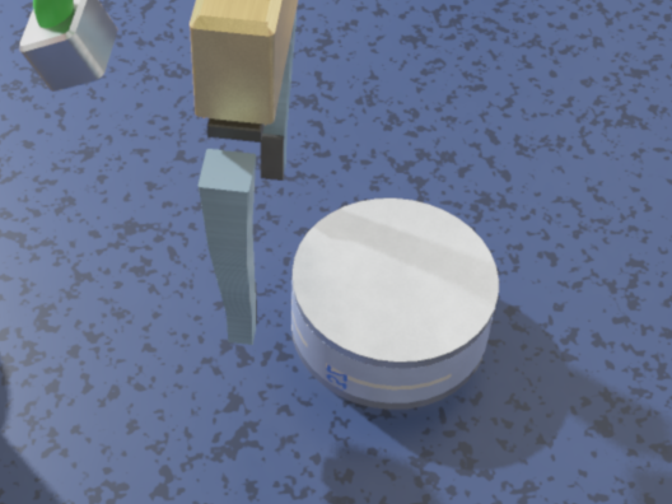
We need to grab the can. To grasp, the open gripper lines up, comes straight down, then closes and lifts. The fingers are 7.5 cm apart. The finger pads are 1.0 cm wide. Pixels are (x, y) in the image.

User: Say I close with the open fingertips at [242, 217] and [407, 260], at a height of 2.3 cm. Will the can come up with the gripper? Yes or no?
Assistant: No
